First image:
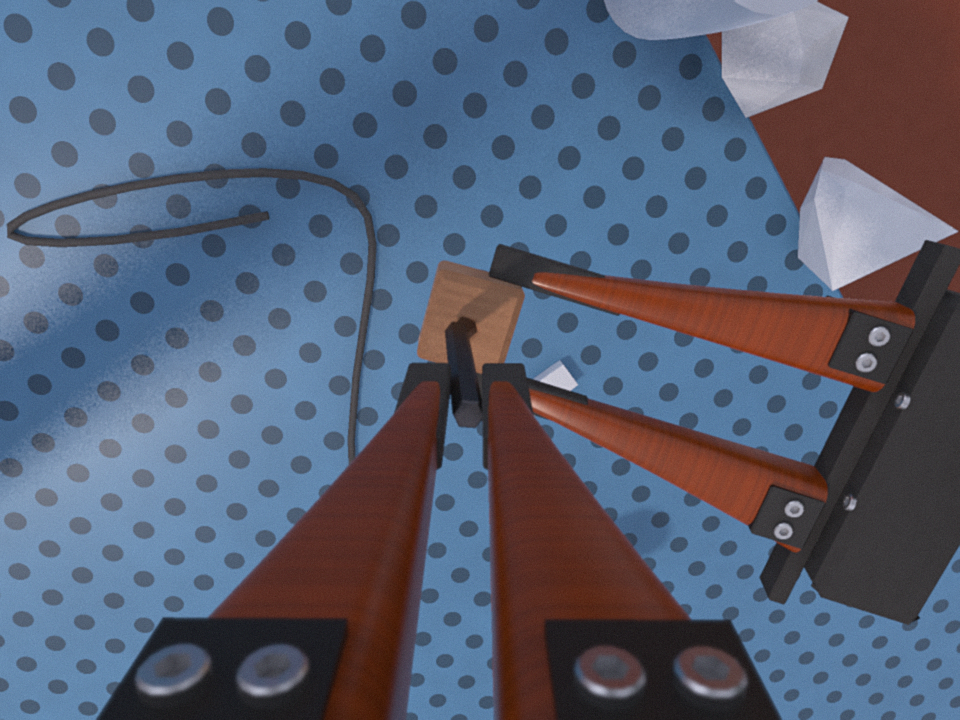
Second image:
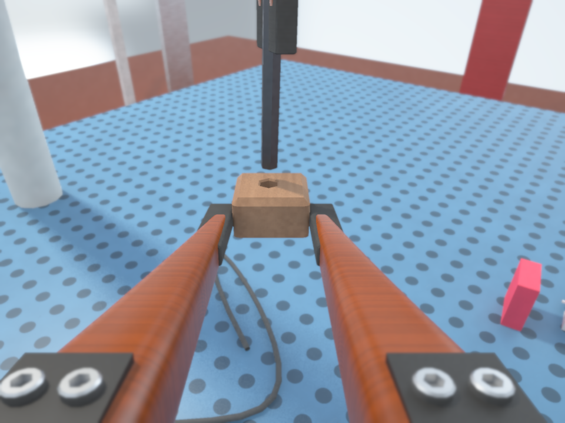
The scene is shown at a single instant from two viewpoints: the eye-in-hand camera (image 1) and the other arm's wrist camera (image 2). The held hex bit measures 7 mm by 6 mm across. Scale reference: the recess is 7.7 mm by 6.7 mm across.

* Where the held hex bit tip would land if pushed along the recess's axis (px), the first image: (456, 326)
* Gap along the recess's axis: 6 mm
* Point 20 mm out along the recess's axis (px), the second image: (268, 133)
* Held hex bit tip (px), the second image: (269, 167)
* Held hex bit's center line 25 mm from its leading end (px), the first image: (460, 357)
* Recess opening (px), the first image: (465, 328)
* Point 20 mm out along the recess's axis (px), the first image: (466, 350)
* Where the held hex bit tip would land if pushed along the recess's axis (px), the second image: (269, 179)
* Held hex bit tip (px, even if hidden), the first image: (456, 331)
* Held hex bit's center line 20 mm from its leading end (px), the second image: (270, 116)

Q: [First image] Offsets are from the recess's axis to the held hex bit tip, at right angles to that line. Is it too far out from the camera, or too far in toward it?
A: Too far in toward the camera, 1 mm.

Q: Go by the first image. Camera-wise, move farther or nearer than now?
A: Farther
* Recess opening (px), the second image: (268, 183)

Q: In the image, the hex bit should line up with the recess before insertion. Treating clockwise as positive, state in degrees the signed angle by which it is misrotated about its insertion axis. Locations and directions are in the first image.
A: -9°

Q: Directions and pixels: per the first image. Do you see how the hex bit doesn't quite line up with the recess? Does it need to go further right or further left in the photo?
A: It needs to go further right.

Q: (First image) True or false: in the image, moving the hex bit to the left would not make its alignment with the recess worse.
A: False

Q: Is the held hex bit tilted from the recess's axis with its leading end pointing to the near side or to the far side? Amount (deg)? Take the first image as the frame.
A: 1° to the far side

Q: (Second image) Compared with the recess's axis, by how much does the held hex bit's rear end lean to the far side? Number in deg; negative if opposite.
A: -1
